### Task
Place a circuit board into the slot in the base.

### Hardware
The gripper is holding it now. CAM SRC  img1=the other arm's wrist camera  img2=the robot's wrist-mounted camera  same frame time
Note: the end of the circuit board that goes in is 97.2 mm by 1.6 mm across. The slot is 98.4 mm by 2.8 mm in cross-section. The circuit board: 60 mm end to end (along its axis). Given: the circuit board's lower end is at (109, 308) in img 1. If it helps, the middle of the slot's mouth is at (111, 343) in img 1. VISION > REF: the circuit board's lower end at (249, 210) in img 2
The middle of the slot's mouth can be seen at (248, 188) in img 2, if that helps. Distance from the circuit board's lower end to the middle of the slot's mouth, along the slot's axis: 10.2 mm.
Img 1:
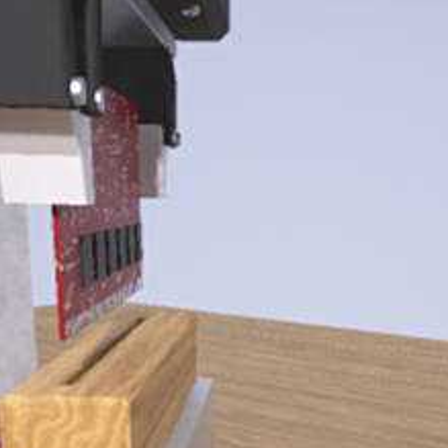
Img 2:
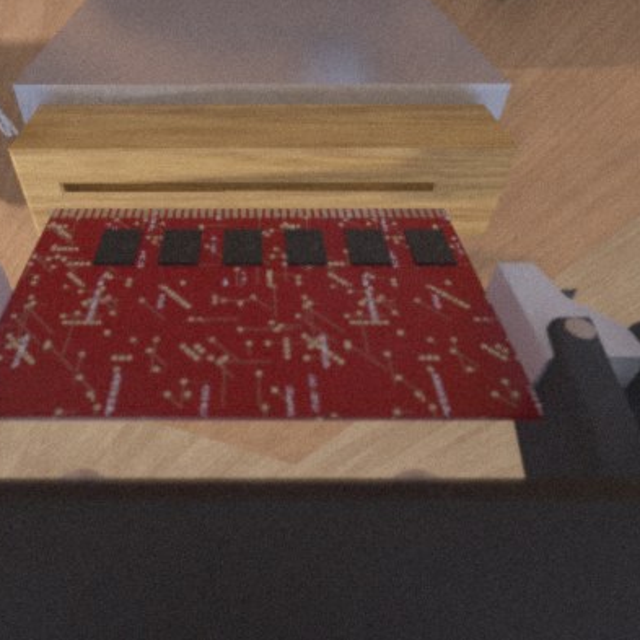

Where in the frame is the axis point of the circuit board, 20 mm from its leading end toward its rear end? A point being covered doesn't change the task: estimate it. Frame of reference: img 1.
(106, 237)

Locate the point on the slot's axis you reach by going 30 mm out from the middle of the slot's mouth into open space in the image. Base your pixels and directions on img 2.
(249, 262)

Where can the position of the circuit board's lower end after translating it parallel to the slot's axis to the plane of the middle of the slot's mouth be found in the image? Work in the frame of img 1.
(111, 343)

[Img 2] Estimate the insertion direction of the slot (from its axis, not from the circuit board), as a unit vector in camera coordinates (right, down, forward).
[0.00, -0.68, 0.74]

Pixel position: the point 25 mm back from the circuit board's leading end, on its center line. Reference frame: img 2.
(249, 277)

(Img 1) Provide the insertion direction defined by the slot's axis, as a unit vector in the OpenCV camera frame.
[-0.03, 0.96, 0.27]

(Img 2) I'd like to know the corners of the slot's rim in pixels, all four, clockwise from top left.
(66, 184), (430, 183), (427, 192), (69, 193)

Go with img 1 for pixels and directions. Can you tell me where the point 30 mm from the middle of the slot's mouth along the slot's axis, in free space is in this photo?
(107, 238)

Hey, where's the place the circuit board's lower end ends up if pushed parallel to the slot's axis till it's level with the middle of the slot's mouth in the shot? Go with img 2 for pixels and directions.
(248, 188)

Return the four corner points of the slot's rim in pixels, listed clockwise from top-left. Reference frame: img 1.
(60, 383), (137, 317), (145, 318), (72, 383)
